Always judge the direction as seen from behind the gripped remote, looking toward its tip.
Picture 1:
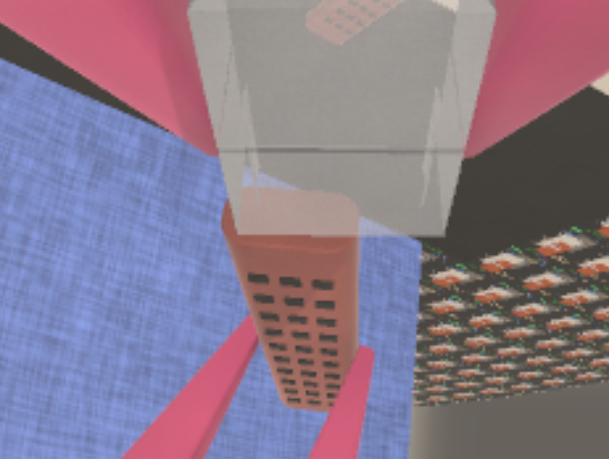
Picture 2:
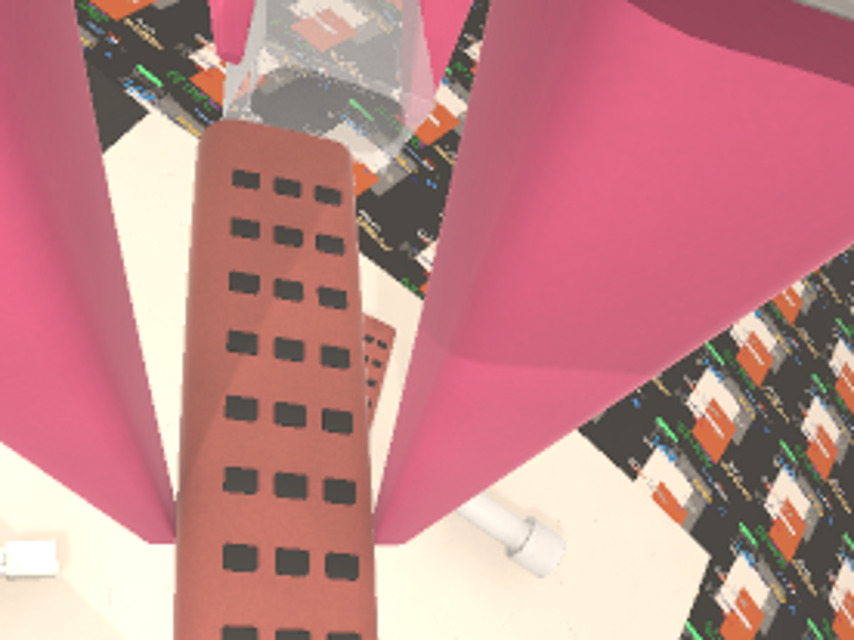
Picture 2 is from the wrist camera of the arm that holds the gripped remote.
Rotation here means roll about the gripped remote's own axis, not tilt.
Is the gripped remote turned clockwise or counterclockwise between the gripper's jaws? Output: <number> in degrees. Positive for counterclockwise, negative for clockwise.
-17
